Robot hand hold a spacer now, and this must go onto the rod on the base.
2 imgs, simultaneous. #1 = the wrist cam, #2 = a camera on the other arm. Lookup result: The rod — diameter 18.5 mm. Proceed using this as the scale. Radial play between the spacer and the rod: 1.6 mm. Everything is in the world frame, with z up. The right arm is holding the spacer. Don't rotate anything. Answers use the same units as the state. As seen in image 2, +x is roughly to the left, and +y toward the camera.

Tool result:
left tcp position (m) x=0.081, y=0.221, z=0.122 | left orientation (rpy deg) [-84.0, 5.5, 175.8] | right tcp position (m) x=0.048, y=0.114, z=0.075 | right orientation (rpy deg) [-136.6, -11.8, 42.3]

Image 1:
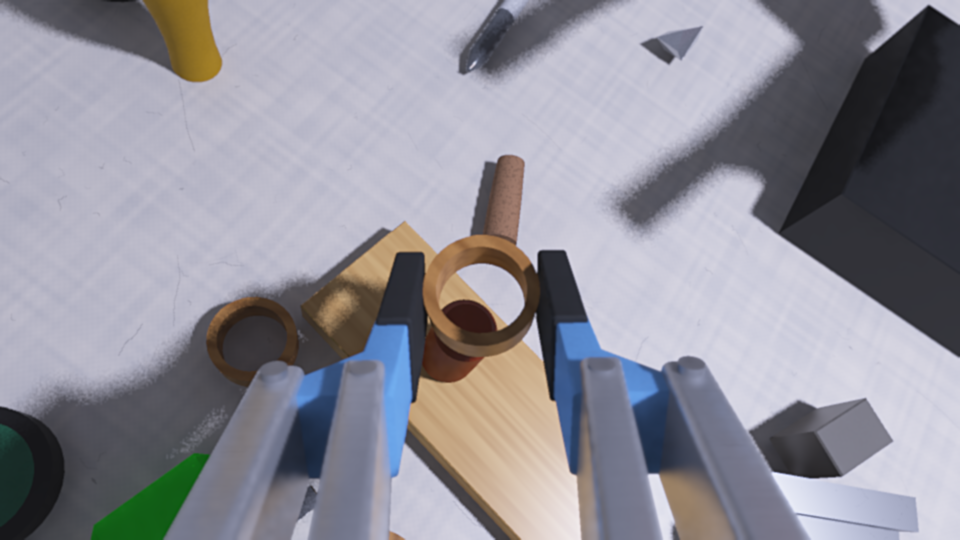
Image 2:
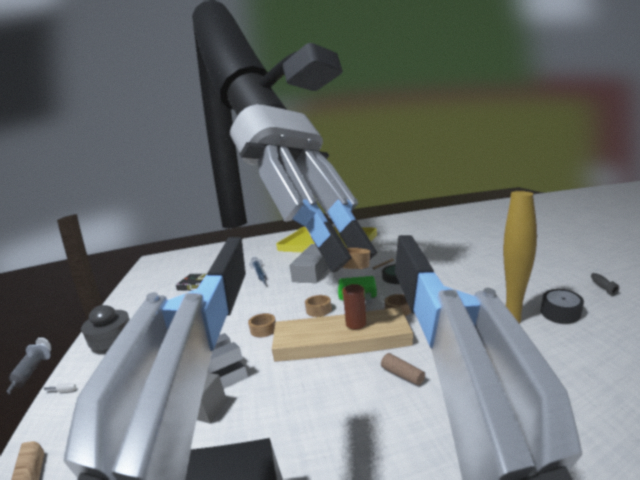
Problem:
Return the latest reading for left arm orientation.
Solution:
[-84.0, 5.5, 175.8]
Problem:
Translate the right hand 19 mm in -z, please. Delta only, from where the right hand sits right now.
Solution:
x=0.000, y=0.000, z=-0.019
